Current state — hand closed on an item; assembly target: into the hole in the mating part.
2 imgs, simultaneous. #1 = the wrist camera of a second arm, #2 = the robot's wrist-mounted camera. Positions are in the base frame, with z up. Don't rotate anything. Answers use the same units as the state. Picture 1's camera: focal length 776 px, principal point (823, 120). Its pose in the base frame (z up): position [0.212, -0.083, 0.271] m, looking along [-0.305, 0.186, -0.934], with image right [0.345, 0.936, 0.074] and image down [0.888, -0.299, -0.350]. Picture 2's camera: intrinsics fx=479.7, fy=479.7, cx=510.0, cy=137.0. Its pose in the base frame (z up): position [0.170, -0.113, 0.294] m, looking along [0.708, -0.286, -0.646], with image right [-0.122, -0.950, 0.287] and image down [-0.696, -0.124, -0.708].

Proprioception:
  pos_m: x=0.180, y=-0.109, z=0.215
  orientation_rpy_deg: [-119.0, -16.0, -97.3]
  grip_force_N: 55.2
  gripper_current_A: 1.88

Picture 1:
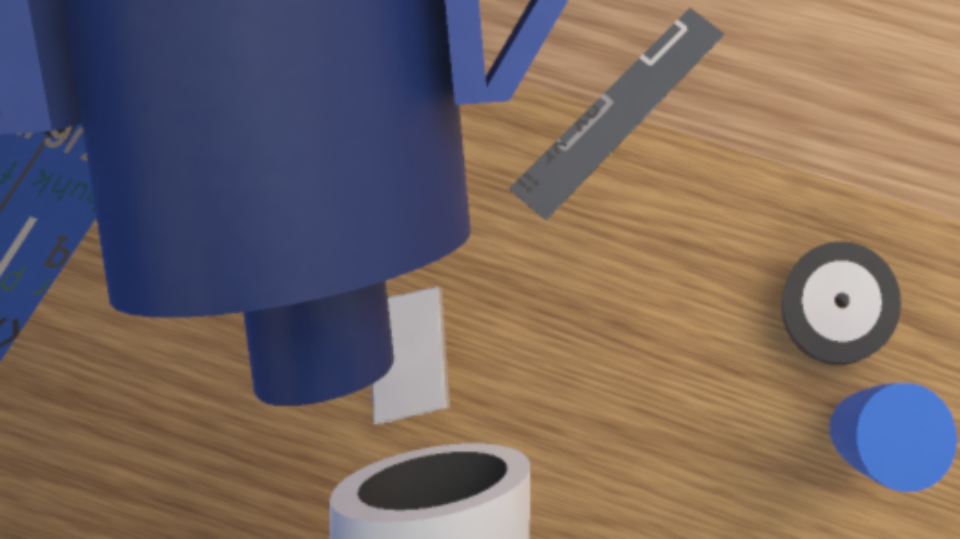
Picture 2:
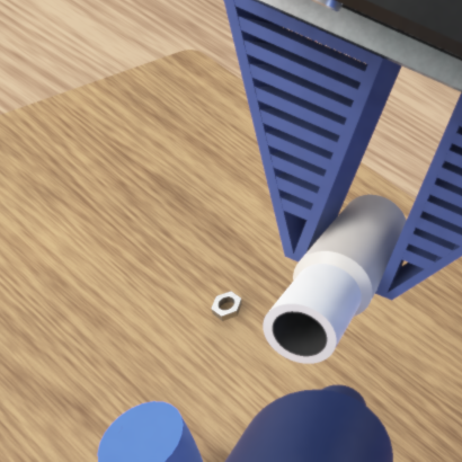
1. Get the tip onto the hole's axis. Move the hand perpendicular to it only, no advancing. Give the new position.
x=0.185, y=-0.099, z=0.221
